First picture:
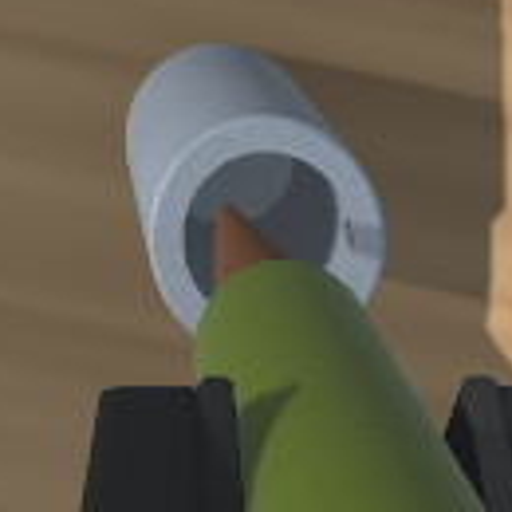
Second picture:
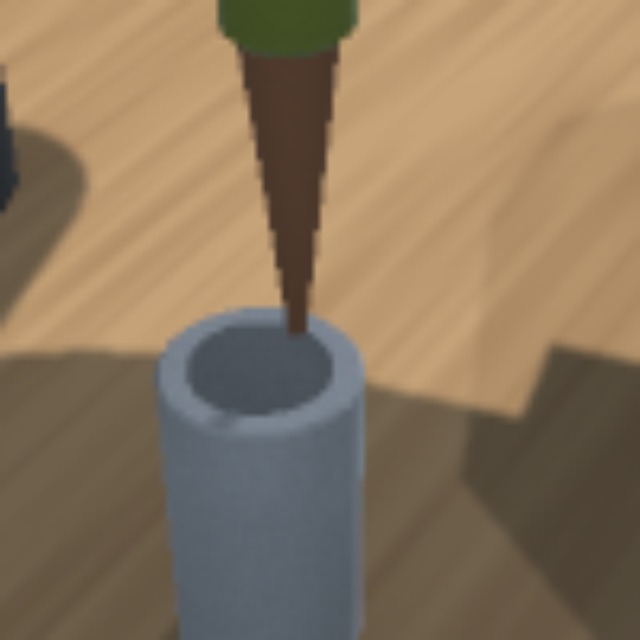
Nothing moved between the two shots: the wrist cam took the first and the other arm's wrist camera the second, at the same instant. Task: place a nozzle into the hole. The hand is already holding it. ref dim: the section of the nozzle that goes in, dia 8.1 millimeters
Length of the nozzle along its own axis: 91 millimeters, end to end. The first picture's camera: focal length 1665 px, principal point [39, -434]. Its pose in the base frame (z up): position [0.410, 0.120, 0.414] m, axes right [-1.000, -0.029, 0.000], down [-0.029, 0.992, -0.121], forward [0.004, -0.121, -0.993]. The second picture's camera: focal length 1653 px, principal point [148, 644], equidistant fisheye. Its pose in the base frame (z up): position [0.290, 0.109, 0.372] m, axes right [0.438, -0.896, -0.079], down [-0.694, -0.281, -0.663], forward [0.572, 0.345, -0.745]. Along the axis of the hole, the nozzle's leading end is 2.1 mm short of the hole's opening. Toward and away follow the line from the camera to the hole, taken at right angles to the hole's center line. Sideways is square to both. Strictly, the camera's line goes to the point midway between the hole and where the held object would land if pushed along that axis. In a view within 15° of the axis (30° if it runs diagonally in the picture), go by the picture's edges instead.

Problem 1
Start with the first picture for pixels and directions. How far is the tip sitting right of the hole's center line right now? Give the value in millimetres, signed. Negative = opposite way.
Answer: -2.1
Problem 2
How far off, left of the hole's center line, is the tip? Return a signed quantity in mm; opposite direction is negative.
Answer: 2.1
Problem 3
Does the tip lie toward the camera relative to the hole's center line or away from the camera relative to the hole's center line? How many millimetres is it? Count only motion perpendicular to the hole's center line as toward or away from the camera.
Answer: toward, 3.5 mm
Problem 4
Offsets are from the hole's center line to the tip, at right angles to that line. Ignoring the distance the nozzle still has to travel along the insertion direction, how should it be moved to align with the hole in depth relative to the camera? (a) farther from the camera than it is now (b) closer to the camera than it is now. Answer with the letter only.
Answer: a
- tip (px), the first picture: [226, 215]
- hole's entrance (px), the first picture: [267, 239]
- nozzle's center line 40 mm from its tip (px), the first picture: [313, 422]
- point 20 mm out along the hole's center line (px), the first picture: [309, 326]
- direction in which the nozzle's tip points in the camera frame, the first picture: [0.00, 0.12, 0.99]
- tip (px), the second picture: [297, 331]
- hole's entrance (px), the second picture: [259, 366]
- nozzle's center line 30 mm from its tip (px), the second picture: [287, 21]
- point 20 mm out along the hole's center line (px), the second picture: [250, 171]
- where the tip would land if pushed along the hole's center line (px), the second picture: [297, 350]
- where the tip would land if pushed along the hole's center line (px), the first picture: [223, 208]
